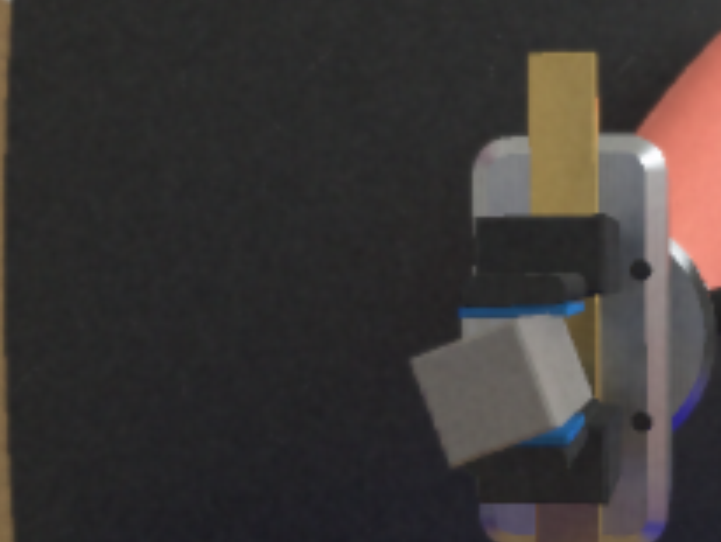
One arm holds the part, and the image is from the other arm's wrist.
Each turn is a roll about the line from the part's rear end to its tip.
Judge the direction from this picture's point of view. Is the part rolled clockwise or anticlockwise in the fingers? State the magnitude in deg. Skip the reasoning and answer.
Anticlockwise, 20.5 deg
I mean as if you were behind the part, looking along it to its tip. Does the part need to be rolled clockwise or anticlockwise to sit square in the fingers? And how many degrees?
Anticlockwise, 20.5 deg
